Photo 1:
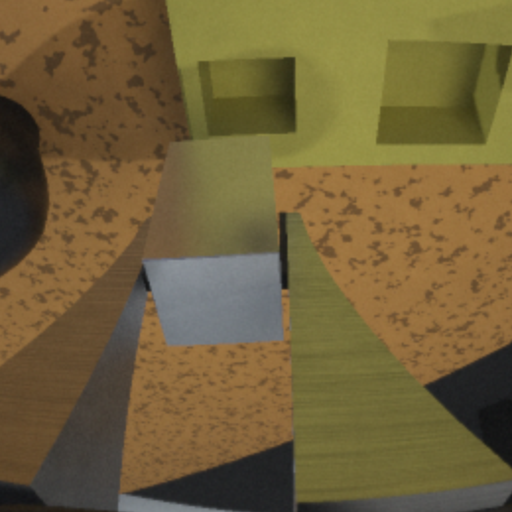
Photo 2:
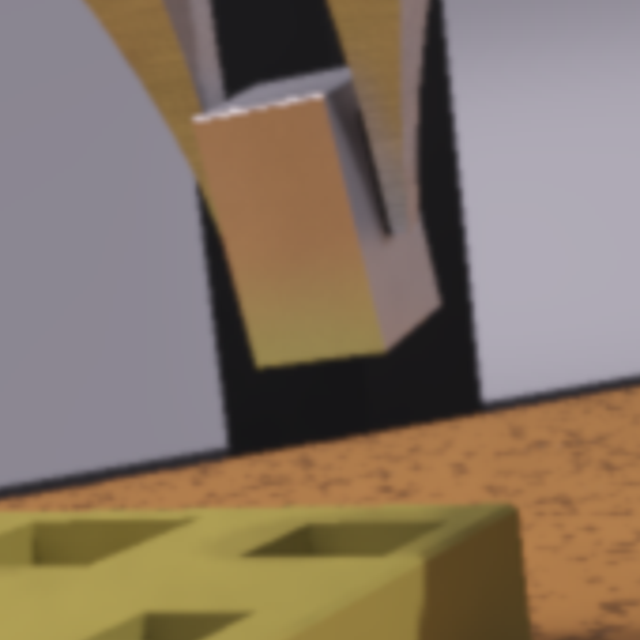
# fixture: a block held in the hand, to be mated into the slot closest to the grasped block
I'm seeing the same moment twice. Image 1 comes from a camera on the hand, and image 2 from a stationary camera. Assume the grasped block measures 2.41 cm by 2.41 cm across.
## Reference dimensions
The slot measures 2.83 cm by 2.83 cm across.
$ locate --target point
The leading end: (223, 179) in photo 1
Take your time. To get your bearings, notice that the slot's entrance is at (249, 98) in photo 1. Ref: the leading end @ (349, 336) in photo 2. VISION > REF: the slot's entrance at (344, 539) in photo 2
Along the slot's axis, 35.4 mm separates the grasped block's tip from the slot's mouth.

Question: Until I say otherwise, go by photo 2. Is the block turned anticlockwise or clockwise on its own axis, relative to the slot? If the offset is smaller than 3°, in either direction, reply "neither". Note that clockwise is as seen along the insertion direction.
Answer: neither
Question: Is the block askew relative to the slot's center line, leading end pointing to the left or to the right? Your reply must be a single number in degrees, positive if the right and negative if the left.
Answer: 8
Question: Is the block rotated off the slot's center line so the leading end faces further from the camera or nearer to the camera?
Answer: Further
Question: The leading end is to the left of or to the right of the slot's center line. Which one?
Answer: Right
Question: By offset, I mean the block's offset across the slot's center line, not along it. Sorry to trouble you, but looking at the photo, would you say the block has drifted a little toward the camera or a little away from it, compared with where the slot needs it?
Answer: toward
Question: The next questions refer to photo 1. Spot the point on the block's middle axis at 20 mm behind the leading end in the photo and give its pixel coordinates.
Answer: (221, 229)
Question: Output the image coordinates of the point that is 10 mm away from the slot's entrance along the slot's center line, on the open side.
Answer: (248, 118)
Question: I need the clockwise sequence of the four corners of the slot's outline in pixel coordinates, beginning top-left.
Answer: (197, 61), (295, 57), (296, 133), (208, 136)
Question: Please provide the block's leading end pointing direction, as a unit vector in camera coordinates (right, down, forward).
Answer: [-0.05, -0.60, 0.80]
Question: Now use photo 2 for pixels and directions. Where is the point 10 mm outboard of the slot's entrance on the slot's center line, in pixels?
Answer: (338, 482)
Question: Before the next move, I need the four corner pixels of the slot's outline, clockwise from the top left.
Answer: (234, 557), (309, 522), (451, 520), (383, 557)
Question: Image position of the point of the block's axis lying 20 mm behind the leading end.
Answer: (321, 223)
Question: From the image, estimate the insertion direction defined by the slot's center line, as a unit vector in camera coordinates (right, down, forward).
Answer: [0.12, 0.98, 0.16]
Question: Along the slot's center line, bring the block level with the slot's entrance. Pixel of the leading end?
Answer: (372, 539)
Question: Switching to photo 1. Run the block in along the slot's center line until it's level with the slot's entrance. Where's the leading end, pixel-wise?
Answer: (231, 98)
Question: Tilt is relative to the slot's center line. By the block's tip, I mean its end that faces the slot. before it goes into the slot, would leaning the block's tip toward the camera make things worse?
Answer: no
